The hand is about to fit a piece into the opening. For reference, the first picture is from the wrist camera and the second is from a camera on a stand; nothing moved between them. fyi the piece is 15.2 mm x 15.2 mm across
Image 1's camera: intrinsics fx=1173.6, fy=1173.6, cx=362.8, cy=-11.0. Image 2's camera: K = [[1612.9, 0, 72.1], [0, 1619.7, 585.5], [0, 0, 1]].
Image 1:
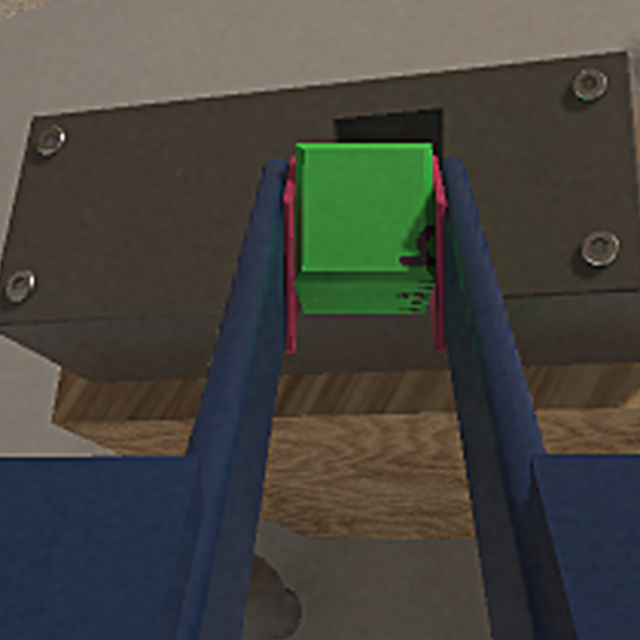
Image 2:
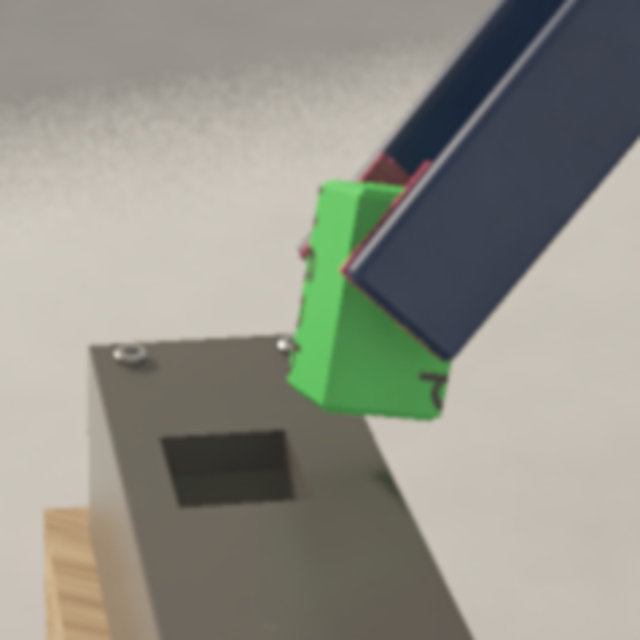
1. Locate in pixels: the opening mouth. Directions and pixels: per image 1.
[385, 166]
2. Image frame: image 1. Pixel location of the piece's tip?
[364, 254]
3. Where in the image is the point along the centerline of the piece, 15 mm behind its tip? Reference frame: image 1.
[364, 230]
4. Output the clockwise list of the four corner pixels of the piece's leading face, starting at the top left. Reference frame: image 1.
[313, 203], [414, 203], [416, 306], [312, 307]
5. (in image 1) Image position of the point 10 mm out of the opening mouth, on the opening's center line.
[363, 136]
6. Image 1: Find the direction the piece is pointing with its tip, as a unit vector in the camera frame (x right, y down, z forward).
[0.00, 0.39, 0.92]
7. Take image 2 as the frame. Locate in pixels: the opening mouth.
[234, 467]
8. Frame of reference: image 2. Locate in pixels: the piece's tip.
[360, 405]
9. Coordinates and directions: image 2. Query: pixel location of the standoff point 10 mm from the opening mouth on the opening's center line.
[238, 398]
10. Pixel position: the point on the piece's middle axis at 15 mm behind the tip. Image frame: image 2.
[382, 285]
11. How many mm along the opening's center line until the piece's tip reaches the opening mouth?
7.8 mm
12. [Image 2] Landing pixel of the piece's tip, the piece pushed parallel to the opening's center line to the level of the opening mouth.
[354, 458]
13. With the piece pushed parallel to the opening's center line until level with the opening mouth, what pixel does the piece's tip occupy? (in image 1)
[382, 274]
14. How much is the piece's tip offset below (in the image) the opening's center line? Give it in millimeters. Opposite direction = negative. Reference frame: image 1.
15.7
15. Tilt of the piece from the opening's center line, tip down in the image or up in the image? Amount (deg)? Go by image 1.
10 degrees up
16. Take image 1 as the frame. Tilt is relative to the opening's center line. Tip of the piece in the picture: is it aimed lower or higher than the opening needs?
higher
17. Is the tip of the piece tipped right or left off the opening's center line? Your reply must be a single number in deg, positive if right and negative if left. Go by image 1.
-18
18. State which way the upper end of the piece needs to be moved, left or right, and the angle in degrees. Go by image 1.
Left, 18 degrees
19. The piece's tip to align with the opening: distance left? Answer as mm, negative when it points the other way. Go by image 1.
-0.6
